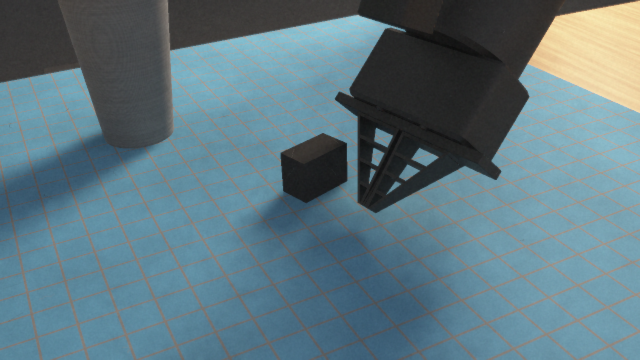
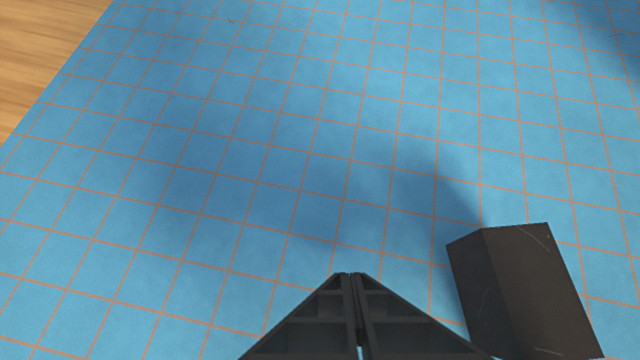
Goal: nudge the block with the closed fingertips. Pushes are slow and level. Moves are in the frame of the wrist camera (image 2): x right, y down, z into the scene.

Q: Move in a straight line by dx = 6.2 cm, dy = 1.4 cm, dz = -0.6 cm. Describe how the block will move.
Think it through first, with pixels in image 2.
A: The push goes from (349, 280) to (544, 330).
In image 2, it goes mostly right.
The center of mass is at (508, 289). Projected to the push's height, it's at (500, 290).
The push's line passes below the center of mass.
Pushing right, below the center of mass, turns it counterclockwise.
Answer: It slides, and turns counterclockwise by about 60° (seen from above).

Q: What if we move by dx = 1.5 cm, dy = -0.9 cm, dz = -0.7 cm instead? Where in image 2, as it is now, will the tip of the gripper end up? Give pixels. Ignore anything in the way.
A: (399, 261)

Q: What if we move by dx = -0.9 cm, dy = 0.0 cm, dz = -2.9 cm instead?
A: (322, 322)

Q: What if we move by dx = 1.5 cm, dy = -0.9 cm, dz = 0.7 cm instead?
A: (388, 248)

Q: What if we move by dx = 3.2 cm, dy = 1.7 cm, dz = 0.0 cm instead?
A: (443, 329)

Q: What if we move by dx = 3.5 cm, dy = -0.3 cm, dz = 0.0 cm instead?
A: (452, 271)
